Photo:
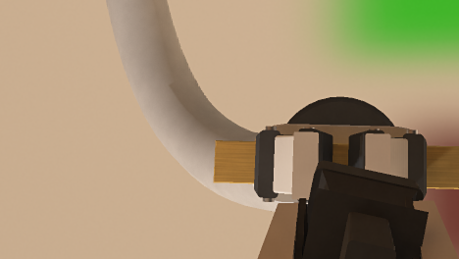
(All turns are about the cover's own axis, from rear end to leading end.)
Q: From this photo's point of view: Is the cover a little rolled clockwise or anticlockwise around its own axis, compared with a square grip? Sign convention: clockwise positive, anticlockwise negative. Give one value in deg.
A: 13.0
